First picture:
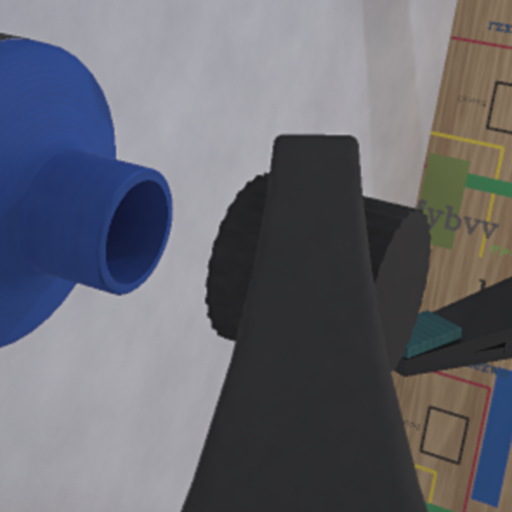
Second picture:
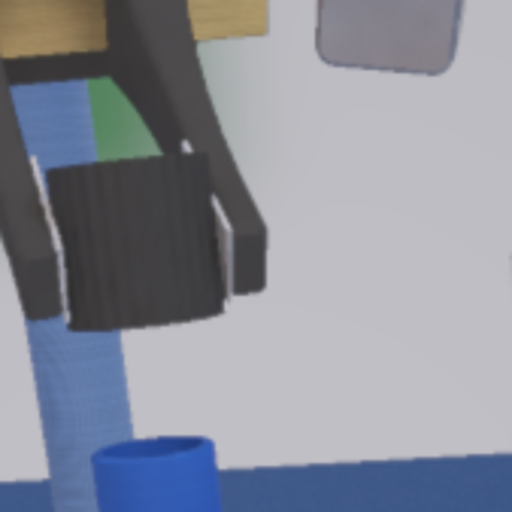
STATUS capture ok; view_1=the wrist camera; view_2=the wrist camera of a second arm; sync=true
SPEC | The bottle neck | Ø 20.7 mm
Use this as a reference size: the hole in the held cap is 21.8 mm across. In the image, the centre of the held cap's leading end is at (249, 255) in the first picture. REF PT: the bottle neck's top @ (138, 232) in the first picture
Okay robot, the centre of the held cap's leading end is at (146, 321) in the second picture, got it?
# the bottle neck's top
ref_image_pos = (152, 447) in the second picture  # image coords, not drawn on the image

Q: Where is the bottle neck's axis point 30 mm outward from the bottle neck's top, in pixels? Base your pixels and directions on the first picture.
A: (308, 279)

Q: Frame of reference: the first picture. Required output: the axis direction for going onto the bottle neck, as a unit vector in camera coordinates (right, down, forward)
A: [-0.91, -0.20, 0.36]

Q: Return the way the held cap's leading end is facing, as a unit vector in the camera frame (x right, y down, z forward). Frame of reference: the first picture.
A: [-0.91, -0.20, 0.36]

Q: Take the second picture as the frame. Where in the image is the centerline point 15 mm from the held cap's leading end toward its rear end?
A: (134, 223)

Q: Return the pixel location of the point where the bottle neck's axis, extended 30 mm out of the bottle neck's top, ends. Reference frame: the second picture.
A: (129, 259)

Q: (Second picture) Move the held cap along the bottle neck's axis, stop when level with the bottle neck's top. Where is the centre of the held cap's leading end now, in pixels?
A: (161, 445)

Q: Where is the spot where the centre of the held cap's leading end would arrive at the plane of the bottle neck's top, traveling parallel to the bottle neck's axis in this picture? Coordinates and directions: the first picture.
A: (137, 224)

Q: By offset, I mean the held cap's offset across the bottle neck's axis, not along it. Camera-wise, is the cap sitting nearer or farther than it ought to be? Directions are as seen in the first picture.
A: nearer

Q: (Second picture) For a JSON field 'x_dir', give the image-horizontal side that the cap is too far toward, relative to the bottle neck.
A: right

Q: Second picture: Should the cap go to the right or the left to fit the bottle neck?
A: It should go to the left.
